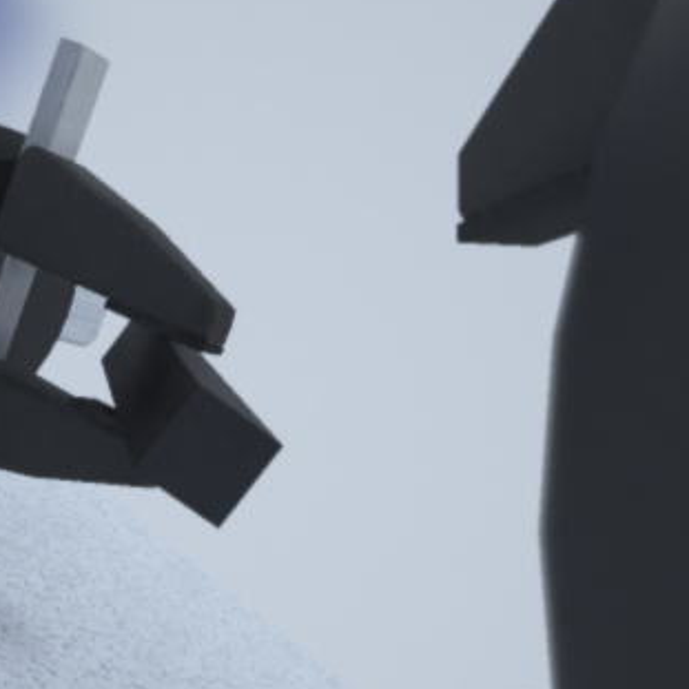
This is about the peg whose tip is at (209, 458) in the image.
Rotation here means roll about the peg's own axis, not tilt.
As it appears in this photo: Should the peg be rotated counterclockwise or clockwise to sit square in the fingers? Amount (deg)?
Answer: Counterclockwise, 15.9°
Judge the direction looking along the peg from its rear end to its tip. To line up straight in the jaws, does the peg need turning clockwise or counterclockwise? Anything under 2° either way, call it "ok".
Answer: Clockwise
